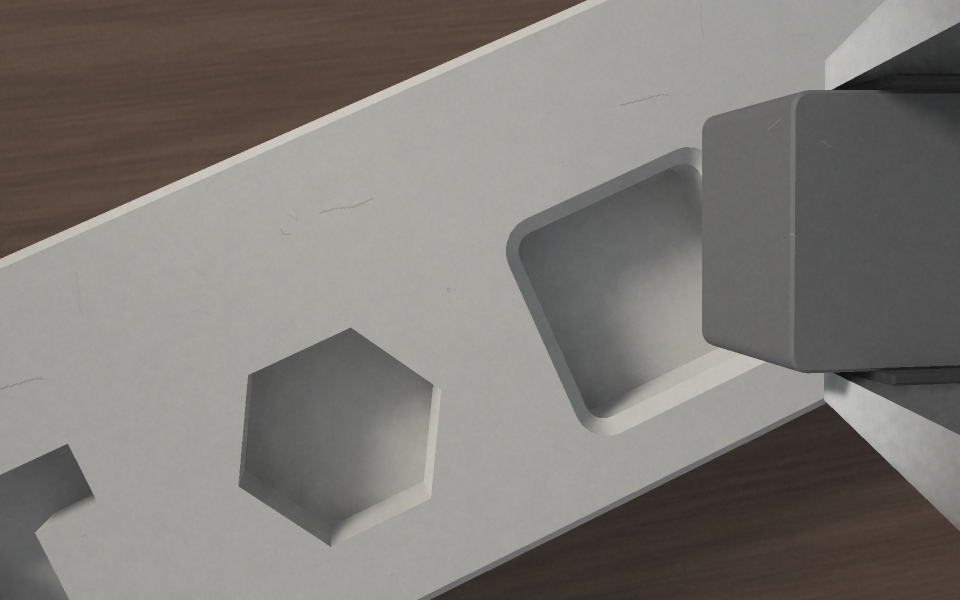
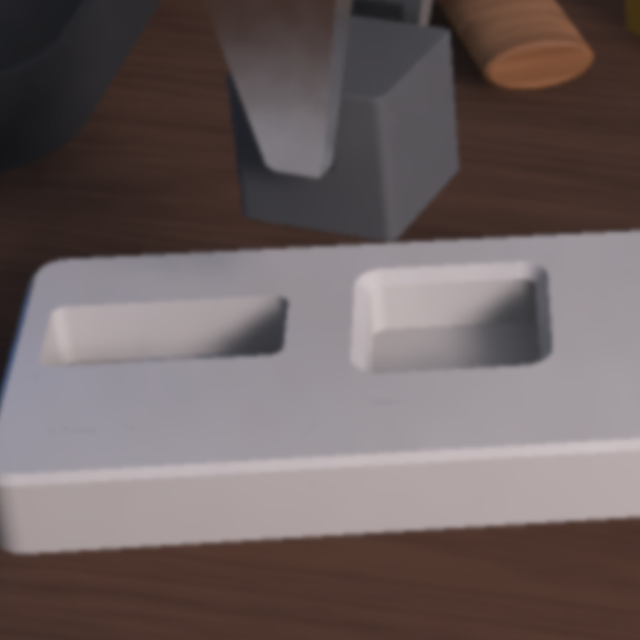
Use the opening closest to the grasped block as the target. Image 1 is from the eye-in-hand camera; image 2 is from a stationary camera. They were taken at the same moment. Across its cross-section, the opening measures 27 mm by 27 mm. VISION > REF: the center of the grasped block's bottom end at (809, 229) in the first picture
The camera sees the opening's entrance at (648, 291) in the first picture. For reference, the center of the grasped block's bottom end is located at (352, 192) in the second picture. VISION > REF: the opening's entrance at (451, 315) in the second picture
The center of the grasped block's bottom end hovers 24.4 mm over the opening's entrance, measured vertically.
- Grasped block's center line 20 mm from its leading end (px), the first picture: (905, 231)
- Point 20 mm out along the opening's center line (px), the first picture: (699, 300)
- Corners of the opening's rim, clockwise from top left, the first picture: (514, 240), (698, 155), (776, 340), (597, 427)
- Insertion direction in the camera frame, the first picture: [-0.14, -0.05, 0.99]
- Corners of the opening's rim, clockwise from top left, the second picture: (367, 275), (535, 267), (540, 357), (363, 367)
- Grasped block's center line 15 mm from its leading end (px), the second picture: (344, 102)
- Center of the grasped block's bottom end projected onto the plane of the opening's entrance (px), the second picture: (365, 329)
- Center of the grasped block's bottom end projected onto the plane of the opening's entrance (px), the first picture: (729, 231)
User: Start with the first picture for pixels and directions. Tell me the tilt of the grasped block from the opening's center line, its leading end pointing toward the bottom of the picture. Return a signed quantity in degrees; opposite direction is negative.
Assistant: -1
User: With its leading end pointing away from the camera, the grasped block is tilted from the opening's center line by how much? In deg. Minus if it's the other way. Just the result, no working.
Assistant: 0
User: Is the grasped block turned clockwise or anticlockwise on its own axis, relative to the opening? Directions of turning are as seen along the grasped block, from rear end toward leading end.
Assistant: Clockwise
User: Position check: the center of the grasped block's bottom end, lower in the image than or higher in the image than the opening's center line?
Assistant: Higher
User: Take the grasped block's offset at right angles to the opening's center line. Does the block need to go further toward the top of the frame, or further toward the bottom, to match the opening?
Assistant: Further toward the bottom
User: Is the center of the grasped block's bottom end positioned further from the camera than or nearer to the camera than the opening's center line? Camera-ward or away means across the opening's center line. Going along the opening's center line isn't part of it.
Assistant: Further
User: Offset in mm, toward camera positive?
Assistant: -11 mm
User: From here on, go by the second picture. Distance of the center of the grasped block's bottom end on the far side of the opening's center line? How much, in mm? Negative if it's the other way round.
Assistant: -2
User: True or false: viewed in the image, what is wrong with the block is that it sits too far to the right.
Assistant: False
